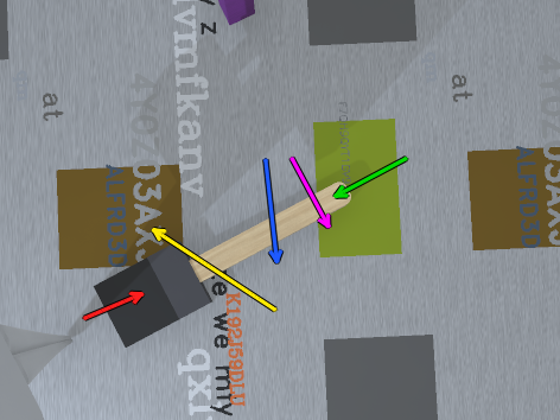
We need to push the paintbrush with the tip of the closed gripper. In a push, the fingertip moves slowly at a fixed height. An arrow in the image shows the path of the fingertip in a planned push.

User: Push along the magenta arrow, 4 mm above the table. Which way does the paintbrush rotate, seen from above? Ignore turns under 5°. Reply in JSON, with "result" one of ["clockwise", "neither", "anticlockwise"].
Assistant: {"result": "clockwise"}
